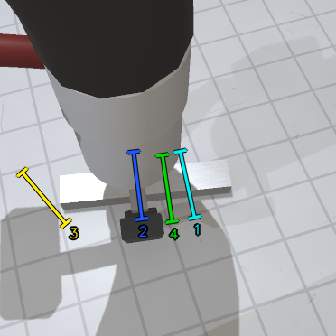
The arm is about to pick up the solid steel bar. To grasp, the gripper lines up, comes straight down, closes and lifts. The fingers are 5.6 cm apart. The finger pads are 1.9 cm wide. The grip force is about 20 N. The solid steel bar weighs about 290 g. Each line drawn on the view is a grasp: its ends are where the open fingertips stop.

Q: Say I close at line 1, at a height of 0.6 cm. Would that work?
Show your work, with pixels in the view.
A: Open fingertips: [180, 151] and [194, 217]
Way in: clear.
The fingers overlap it by 0.7 cm from their tips.
Width at the pads: 2.4 cm
Once gripped, the pads press on it head-on.
Weight: about 290 g
Center of mass: [145, 184], 3.1 cm horizontally from the middle of where it's gripped
The pads can hold that.
Answer: Yes
